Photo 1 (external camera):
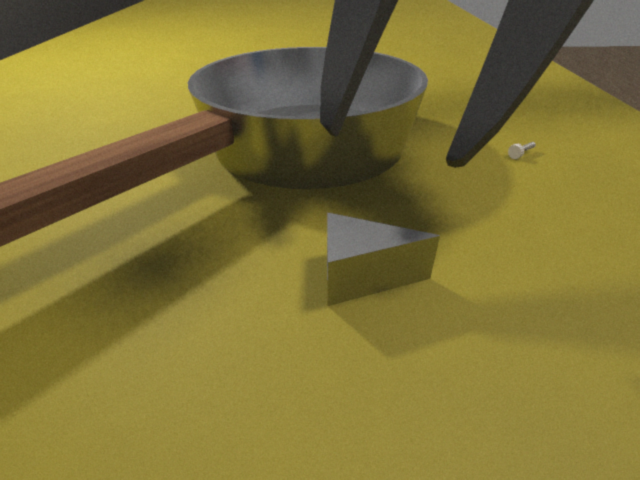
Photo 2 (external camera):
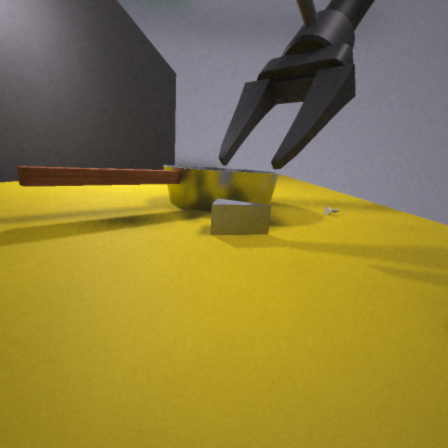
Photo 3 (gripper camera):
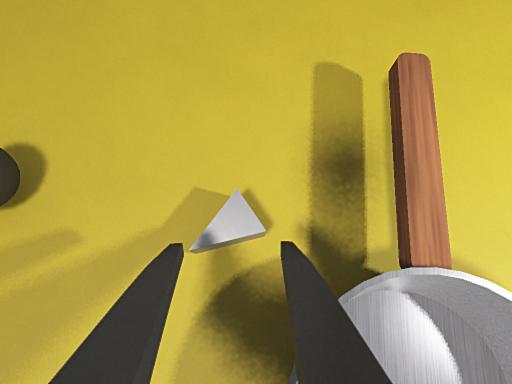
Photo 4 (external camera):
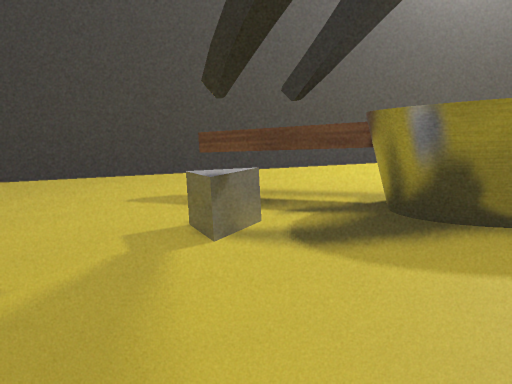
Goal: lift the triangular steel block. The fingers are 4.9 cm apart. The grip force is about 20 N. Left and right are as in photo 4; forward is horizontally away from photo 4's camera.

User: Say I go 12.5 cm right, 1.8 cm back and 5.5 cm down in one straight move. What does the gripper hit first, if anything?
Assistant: The pan
